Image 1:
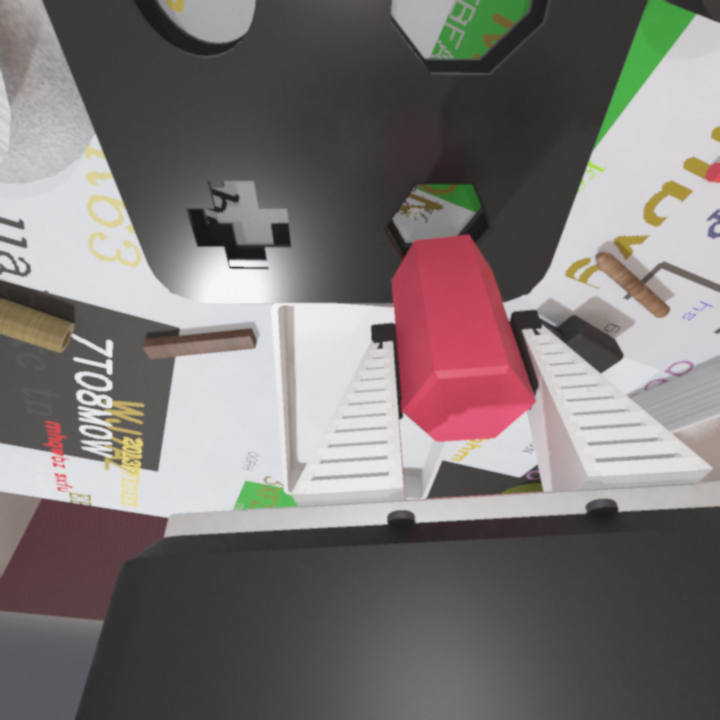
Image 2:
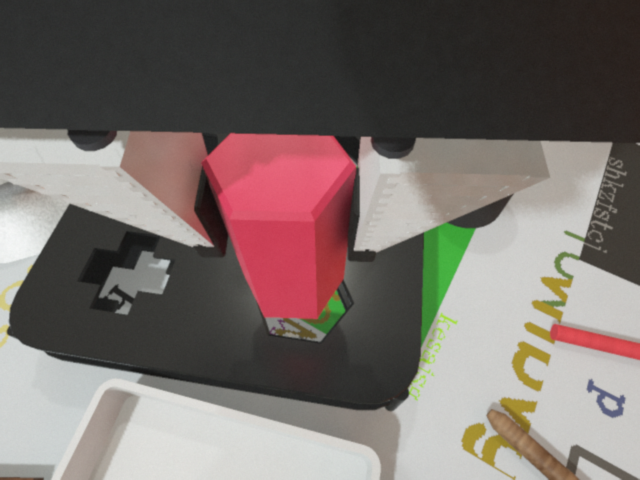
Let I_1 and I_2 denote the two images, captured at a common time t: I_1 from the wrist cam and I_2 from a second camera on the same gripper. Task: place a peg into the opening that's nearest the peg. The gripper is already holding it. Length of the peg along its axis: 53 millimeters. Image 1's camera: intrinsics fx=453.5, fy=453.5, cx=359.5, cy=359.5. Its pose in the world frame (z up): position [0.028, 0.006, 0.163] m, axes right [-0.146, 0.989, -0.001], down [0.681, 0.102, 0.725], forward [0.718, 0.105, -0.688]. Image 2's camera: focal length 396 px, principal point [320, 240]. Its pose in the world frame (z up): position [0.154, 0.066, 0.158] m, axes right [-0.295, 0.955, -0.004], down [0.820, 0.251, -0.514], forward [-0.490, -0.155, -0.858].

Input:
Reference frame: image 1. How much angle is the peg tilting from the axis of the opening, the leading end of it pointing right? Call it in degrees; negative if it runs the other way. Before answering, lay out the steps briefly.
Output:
Leading end at [440, 273]
50 mm back along its center line: [466, 400]
If it were straight, that would be at [466, 400]
The difference has a component of 0.0 px right
At about 4.38 px/mm, that's 0.0 / 4.38 = 0.0 mm
Its tail end leans asin(0.0 / 50) = 0° that way
=> 0

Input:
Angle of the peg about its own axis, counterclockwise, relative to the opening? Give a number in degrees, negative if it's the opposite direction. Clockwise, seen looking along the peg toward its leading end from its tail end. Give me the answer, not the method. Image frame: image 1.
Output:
+7

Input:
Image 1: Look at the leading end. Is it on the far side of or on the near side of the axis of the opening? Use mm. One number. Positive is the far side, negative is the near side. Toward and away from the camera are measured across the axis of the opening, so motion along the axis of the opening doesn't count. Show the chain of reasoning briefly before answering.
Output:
Image 1: leading end at [440, 273], opening at [438, 229]
Image 2: leading end at [294, 278], opening at [302, 295]
Let g be the gap along the axis, d the offset away from image 1's camera, and s the offset to the right in image 1
s ≈ -2.1 mm
In image 1 it looks 12.9 mm out along the axis: 0.53 g + 0.85 d + 0.01 s = 12.9
In image 2 it looks 5.6 mm out along the axis: 0.39 g - 0.92 d + 0.03 s = 5.6
Solving: g = 20.4 mm, d = 2.5 mm
=> +2.5

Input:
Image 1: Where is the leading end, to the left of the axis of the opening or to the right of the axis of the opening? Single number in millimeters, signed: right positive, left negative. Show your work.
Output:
Leading end at [440, 273], opening at [438, 229]
Gap along the axis ≈ 20.4 mm
Pushed straight in, it lands at [433, 237]
Its miss has a component of 6.5 px left
Scale that way ≈ 3.03 px/mm
Offset = 6.5 / 3.03 = 2.1 mm
=> -2.1
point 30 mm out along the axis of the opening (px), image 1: [450, 283]
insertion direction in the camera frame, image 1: [0.00, -0.73, 0.69]
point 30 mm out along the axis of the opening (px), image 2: [298, 255]
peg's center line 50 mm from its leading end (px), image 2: [279, 171]
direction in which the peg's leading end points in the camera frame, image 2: [0.00, 0.51, 0.86]
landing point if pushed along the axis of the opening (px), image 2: [297, 303]
